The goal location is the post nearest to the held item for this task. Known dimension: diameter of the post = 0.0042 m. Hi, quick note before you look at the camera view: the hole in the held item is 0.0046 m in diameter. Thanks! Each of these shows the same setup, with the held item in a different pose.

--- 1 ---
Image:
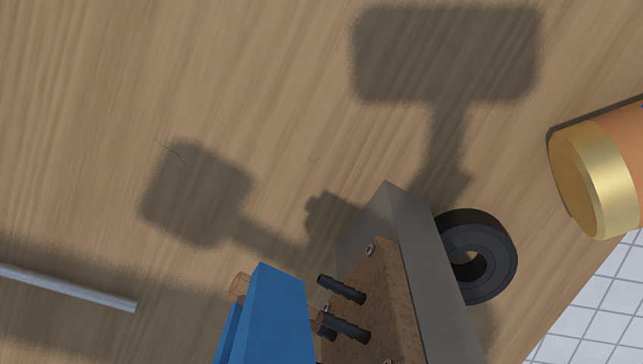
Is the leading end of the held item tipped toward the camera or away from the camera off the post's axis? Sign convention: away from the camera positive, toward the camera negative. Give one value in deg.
3
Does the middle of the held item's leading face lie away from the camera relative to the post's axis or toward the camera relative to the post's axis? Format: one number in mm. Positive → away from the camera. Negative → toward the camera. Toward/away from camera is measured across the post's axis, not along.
-2.0
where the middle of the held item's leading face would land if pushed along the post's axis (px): [316, 325]

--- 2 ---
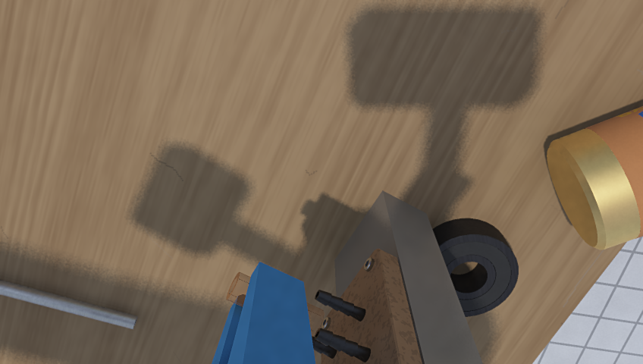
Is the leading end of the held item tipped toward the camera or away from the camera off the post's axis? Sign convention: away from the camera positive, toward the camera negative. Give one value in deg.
0
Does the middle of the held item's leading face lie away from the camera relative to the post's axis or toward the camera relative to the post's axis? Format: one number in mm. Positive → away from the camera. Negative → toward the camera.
-1.6
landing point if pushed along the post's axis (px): [322, 325]

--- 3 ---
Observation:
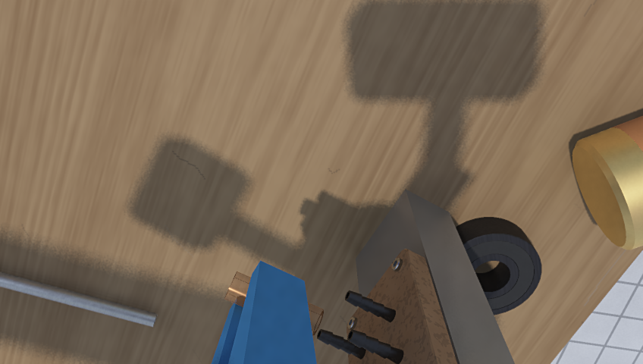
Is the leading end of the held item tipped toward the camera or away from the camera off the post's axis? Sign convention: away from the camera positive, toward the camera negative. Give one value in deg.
-10
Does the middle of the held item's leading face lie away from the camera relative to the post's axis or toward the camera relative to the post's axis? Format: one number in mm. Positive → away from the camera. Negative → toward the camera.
-1.0
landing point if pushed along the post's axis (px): [350, 337]

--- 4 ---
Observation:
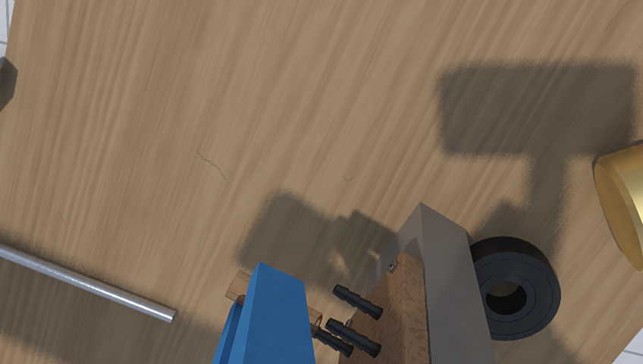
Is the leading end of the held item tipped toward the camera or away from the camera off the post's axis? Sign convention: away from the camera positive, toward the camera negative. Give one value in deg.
1
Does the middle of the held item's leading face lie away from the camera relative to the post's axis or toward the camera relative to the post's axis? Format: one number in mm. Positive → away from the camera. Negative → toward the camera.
-2.5
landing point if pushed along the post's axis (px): [324, 332]

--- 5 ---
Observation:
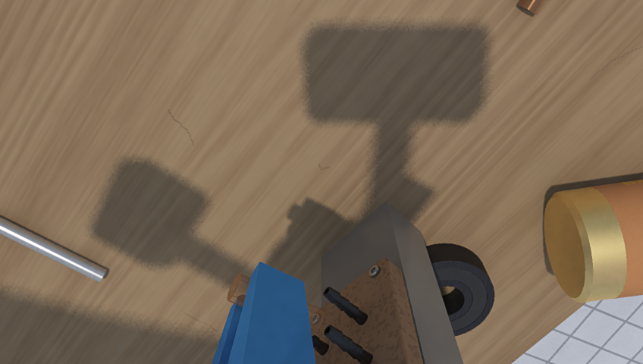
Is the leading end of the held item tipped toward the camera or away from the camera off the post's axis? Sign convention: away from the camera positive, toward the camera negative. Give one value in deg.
-4
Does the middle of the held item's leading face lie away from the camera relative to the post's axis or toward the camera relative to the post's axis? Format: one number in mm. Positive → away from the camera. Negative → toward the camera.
0.2
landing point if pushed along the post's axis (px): [327, 330]

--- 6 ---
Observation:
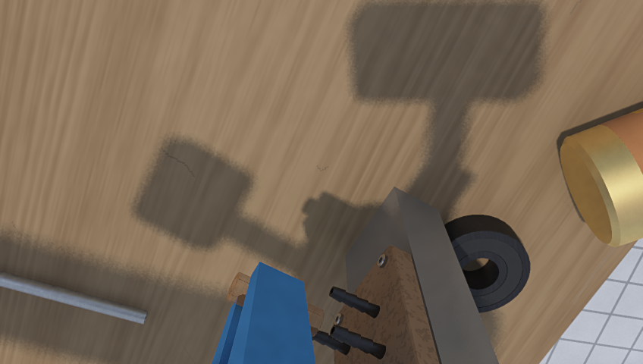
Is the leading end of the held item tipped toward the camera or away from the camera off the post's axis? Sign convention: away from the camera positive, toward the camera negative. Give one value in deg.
0
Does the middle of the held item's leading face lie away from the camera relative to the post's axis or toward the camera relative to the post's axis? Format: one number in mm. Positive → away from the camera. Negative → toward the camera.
0.0
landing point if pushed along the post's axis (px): [332, 330]

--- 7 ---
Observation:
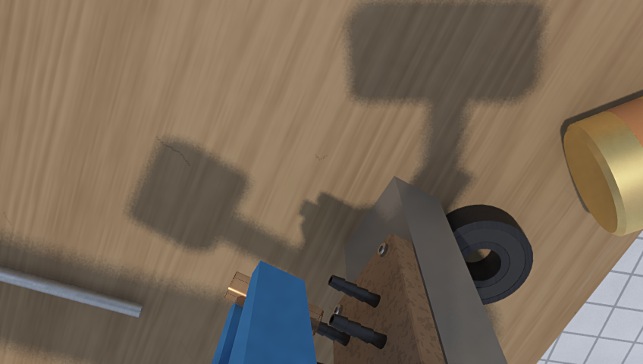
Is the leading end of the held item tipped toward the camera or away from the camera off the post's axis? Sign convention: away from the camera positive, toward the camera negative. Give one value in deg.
-11
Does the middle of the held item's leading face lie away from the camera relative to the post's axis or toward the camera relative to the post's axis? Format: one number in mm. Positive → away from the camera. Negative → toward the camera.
1.9
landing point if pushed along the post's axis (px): [326, 327]
